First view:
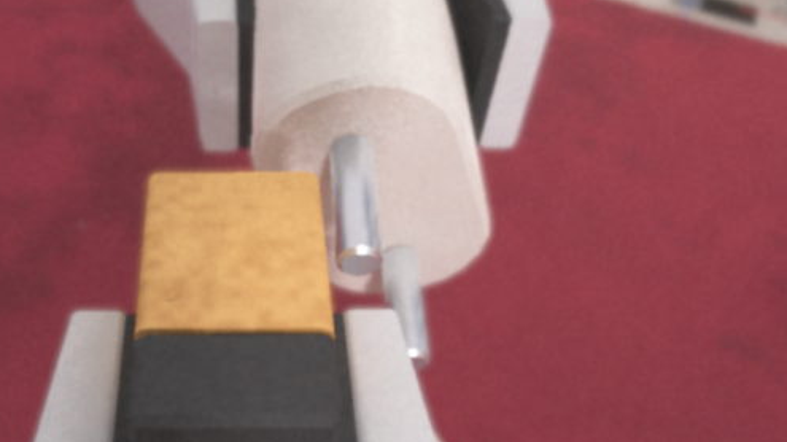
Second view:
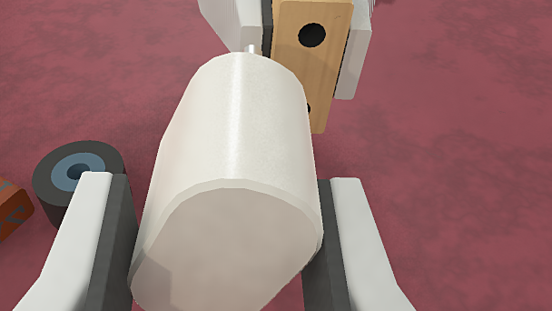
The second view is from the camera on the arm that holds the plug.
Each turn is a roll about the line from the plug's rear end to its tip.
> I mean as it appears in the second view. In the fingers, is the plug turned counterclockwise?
No
